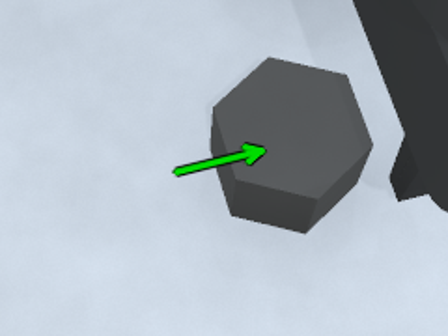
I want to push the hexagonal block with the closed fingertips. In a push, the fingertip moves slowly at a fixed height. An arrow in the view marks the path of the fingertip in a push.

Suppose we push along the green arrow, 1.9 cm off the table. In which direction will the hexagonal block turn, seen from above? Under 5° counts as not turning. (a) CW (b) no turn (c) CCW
b
